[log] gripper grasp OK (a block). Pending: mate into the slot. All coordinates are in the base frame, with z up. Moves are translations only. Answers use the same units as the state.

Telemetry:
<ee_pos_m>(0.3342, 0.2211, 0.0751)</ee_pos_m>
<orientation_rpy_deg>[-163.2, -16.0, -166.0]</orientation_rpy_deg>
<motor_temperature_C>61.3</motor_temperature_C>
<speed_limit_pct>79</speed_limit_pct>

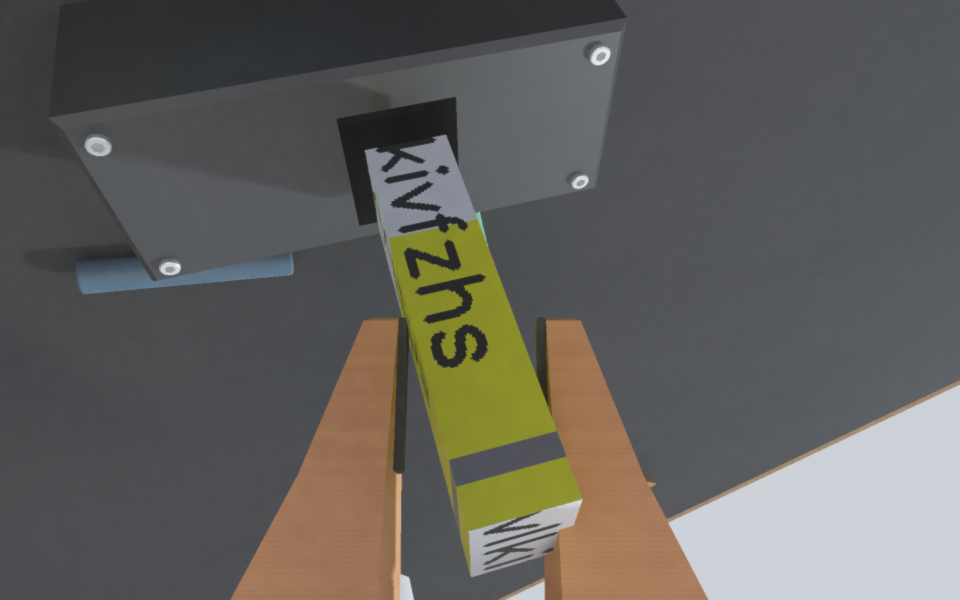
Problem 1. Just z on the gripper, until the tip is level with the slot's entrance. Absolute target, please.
(0.3342, 0.2211, 0.0683)
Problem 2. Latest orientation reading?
[-163.2, -16.0, -166.0]
